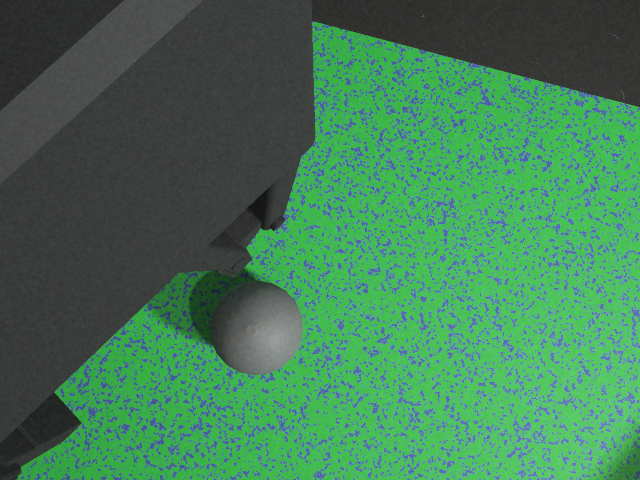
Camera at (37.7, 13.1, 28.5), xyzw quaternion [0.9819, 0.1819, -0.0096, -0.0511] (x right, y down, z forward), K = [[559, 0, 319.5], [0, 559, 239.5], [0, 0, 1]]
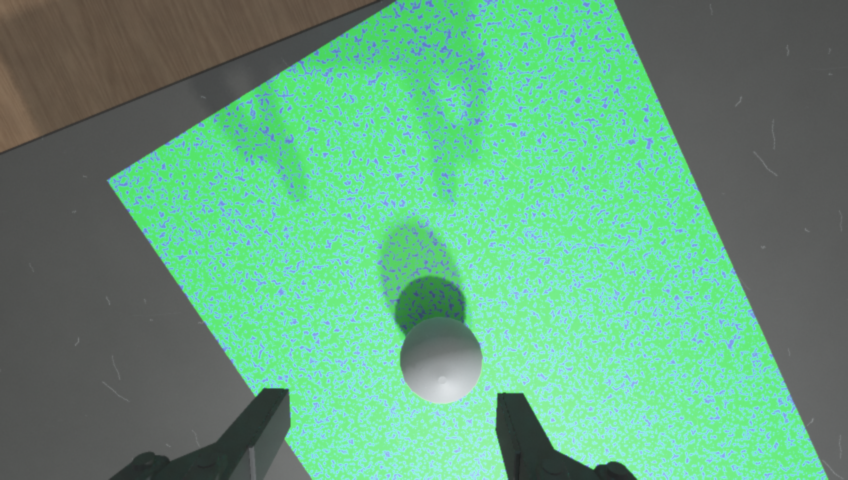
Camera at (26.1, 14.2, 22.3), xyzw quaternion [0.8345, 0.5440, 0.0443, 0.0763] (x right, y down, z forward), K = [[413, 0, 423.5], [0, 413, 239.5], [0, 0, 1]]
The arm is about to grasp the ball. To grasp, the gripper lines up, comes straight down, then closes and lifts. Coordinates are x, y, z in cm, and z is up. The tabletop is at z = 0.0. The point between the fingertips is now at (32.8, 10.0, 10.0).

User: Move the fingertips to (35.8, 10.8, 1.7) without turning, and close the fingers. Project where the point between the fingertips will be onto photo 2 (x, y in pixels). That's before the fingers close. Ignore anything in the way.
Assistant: (442, 361)

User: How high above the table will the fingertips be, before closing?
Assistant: 1.7 cm

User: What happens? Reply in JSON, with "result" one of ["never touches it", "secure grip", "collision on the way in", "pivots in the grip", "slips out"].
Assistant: {"result": "secure grip"}
